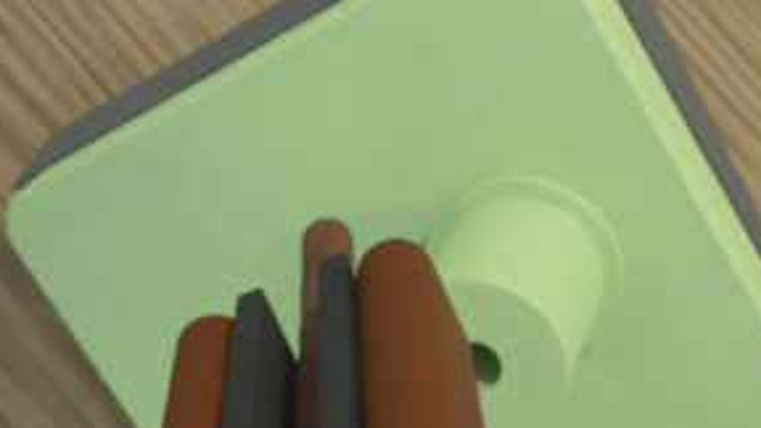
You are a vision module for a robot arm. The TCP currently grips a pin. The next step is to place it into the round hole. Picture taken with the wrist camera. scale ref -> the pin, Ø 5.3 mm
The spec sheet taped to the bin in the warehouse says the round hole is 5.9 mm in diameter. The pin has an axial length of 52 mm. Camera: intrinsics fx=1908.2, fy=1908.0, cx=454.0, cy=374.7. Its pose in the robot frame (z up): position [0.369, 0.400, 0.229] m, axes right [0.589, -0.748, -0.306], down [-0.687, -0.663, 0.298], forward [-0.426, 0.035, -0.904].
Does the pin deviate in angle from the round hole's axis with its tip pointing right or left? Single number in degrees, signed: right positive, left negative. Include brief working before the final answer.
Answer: Tip at [327, 240]
10 mm back along its center line: [328, 274]
If it were straight, that would be at [298, 278]
The difference has a component of 28.7 px right
At about 9.94 px/mm, that's 28.7 / 9.94 = 2.9 mm
Its tail end leans asin(2.9 / 10) = 17° that way, so its tip points left
Answer: -17
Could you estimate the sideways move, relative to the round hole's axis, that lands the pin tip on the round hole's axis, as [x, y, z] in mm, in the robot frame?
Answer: [-4.0, -20.2, -3.3]
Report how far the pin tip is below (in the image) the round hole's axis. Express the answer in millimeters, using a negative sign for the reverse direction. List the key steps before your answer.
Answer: Tip at [327, 240], round hole at [475, 366]
Gap along the axis ≈ 5.5 mm
Pushed straight in, it lands at [342, 220]
Its miss has a component of 133.7 px toward the top of the picture
Scale that way ≈ 8.7 px/mm
Offset = 133.7 / 8.7 = 15.4 mm
Answer: -15.4
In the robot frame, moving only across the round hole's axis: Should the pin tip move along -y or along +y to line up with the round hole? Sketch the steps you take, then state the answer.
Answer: Move right ≈ 14.1 mm, along [0.59, -0.80, -0.08]
Move toward the bottom of the picture ≈ 15.4 mm, along [-0.80, -0.58, -0.14]
y: 14.1 × -0.8 + 15.4 × -0.58 = -20.2 mm
Answer: -y
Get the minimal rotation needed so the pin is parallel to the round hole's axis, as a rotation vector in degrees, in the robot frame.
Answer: [-12, -12, -3]
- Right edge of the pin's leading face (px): [346, 240]
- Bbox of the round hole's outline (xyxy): [448, 341, 502, 391]
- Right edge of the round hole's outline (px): [502, 369]
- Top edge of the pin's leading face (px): [327, 222]
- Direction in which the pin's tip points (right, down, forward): [-0.06, -0.40, 0.92]
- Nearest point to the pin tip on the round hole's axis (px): [463, 389]
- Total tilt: 17 deg
